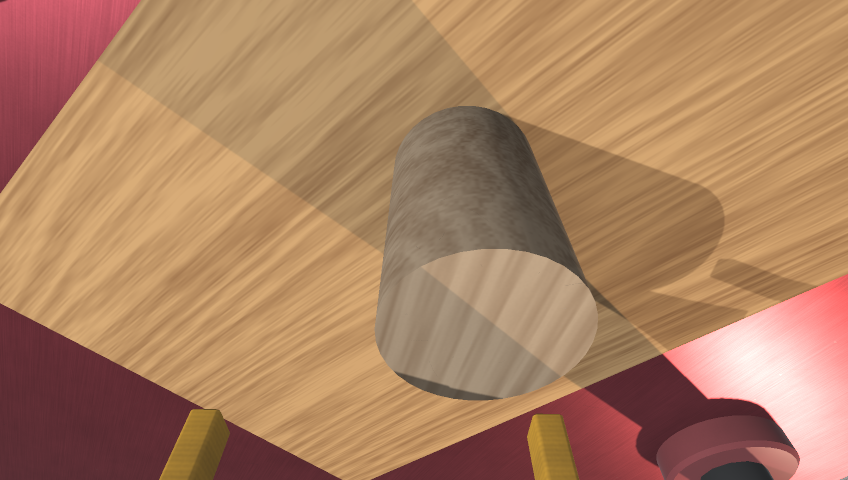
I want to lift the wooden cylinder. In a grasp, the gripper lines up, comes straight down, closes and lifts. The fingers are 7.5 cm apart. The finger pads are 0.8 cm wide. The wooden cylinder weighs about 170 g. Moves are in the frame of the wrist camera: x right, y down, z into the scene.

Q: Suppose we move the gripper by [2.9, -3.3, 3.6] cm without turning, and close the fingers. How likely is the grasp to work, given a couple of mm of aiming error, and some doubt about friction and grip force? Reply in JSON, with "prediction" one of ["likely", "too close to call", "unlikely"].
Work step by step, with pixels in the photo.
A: Open fingertips: [363, 276] and [594, 279]
Their height above the table: 7.1 cm
Way in: clear.
The fingers overlap it by 2.4 cm from their tips.
Width at the pads: 6.1 cm
Once gripped, the pads press on it head-on.
Weight: about 170 g
Center of mass: [471, 236], 0.0 cm horizontally from the middle of where it's gripped
The pads can hold that.
Answer: {"prediction": "likely"}

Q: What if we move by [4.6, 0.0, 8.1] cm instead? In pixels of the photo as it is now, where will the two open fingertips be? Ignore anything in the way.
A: [416, 345] and [593, 347]

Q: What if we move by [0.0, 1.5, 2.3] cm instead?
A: [259, 441] and [511, 445]

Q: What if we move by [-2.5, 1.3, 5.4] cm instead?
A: [222, 398] and [428, 401]
